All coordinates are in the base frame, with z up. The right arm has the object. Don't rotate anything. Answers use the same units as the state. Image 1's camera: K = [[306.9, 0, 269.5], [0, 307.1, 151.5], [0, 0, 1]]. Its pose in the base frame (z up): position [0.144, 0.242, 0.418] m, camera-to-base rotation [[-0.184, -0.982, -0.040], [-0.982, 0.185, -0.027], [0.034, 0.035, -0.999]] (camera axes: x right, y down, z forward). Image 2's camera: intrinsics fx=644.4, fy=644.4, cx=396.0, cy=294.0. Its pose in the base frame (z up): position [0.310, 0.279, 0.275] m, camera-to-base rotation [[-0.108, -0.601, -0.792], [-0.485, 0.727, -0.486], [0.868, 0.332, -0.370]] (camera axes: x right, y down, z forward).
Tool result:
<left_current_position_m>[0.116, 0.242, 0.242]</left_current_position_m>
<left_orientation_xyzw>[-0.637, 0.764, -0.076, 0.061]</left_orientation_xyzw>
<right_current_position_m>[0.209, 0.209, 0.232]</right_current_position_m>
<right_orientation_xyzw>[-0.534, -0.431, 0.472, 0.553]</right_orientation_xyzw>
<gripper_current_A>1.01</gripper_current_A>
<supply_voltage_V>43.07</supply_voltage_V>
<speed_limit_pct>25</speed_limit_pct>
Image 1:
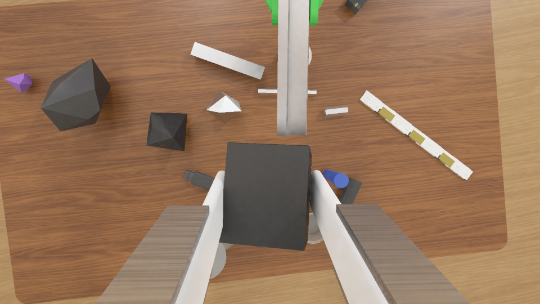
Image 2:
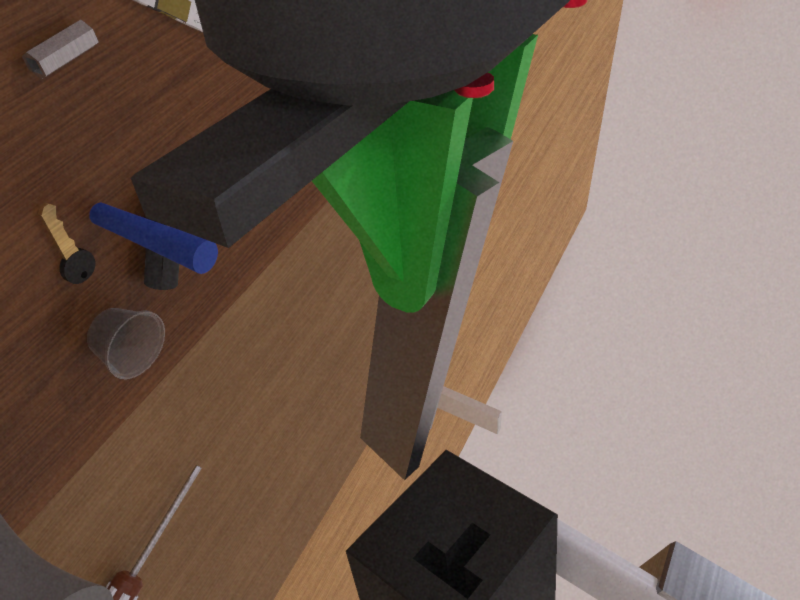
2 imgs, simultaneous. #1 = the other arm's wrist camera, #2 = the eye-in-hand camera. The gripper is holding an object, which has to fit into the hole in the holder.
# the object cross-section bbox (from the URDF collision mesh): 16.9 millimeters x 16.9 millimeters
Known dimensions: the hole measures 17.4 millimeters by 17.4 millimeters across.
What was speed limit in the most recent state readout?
25%
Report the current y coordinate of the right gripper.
0.209 m
